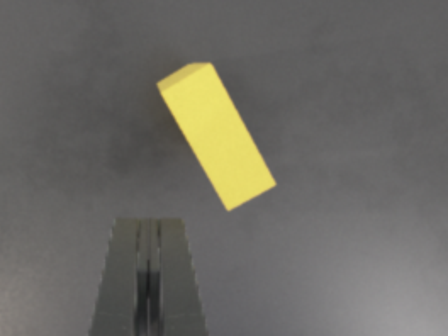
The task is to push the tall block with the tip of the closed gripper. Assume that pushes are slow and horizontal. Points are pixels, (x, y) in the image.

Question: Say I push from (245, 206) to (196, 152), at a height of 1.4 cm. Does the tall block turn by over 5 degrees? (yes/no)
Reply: yes
